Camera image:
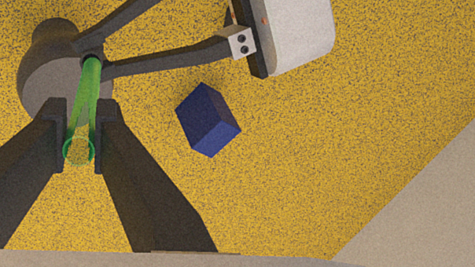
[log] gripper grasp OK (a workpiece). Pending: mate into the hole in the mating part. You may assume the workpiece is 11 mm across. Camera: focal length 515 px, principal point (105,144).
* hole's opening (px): (91,62)
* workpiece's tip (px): (92,66)
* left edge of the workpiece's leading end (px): (83,66)
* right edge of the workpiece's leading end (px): (101,66)
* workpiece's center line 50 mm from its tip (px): (89,83)
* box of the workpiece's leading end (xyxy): [83, 57, 101, 74]
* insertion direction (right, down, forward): [0.01, -0.40, 0.92]
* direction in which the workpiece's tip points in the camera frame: [0.01, -0.33, 0.95]
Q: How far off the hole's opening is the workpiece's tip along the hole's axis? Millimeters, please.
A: Can't tell exactly when looking along the axis: probably 0 to 11 mm. A side view would settle it.
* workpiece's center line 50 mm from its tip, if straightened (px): (89,90)
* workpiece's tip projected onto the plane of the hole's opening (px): (92,64)
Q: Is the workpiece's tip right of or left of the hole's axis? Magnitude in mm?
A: right, 0.9 mm
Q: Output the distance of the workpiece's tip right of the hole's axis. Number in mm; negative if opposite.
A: 0.9
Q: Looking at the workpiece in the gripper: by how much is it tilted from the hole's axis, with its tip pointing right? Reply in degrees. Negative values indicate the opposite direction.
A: 0
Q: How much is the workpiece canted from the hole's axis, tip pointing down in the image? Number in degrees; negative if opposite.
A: 4
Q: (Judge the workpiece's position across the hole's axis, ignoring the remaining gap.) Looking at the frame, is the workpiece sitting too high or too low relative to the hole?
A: Too low
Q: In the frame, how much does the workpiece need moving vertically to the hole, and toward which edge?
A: 1.3 mm, toward the top edge
